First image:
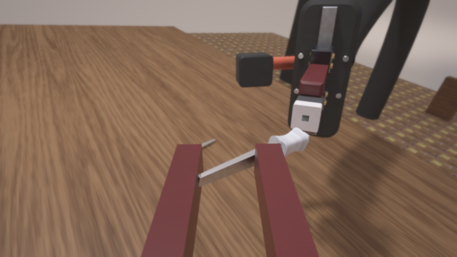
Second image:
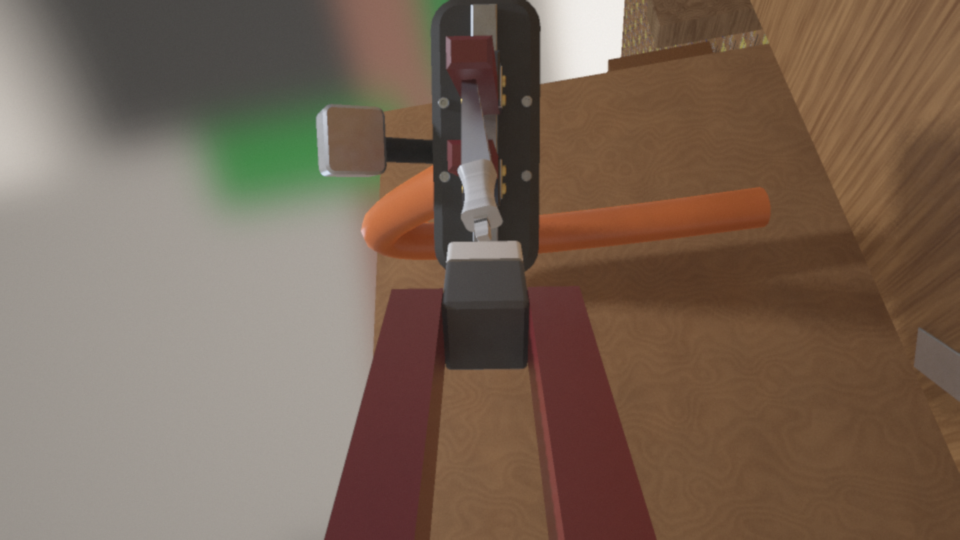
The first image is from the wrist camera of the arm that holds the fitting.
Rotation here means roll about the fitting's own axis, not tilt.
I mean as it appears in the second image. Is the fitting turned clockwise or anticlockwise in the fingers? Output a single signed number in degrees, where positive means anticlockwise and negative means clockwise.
+20.6
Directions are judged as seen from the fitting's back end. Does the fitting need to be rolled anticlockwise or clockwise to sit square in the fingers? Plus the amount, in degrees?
20.6° anticlockwise
